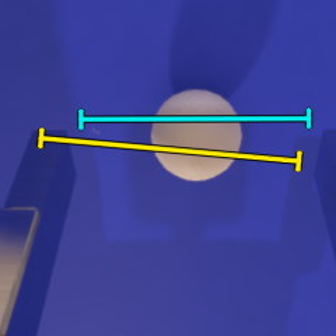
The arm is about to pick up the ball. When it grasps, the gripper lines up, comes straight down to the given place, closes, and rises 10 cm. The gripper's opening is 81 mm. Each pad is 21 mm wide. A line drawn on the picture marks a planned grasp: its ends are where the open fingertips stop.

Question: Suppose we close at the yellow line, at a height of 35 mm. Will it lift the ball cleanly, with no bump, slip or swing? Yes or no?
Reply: No
